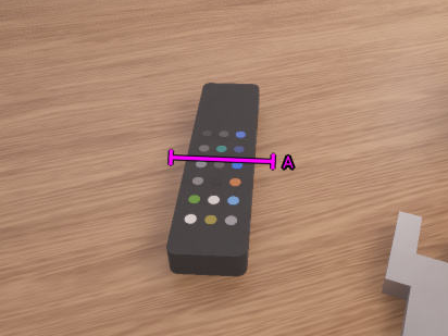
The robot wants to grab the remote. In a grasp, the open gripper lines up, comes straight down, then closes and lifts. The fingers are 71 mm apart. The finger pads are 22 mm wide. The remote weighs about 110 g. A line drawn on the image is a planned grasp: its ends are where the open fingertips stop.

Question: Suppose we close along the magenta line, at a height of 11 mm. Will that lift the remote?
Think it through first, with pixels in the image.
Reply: Open fingertips: (170, 157) and (273, 161)
Way in: clear.
The fingers overlap it by 8 mm from their tips.
Width at the pads: 45 mm
Once gripped, the pads press on it head-on.
Weight: about 110 g
Center of mass: (221, 162), 2 mm horizontally from the middle of where it's gripped
The pads can hold that.
Answer: Yes
